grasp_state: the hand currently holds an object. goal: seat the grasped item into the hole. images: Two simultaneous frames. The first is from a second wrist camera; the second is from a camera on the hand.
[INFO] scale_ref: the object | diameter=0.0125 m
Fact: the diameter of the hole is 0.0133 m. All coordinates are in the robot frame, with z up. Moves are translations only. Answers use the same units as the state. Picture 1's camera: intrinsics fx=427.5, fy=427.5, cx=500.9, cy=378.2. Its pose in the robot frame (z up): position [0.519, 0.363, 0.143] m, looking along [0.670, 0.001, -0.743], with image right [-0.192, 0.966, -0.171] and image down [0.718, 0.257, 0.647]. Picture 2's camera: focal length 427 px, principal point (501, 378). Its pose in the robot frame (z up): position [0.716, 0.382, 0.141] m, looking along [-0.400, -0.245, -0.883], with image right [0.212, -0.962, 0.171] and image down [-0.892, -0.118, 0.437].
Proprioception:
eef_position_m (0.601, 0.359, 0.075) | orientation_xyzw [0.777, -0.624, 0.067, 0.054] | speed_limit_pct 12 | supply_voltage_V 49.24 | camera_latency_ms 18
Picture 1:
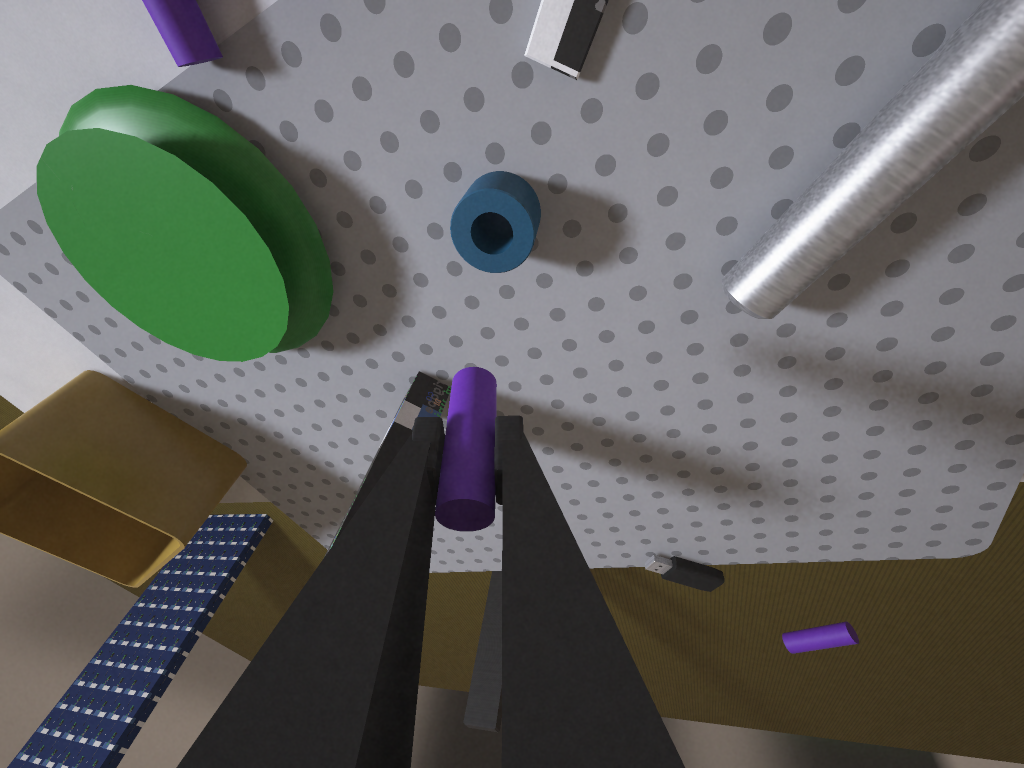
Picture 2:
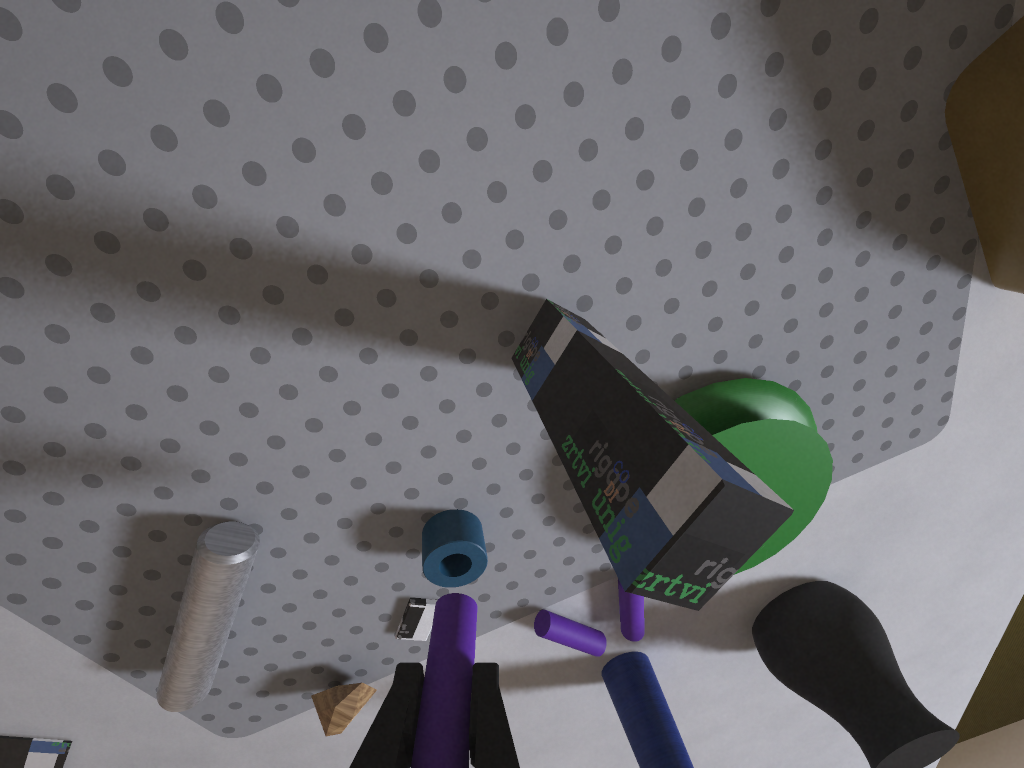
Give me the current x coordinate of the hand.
0.601

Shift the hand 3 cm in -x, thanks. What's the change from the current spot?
(-0.030, 0.000, 0.000)

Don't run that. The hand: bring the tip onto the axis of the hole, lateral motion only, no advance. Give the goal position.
(0.574, 0.352, 0.075)
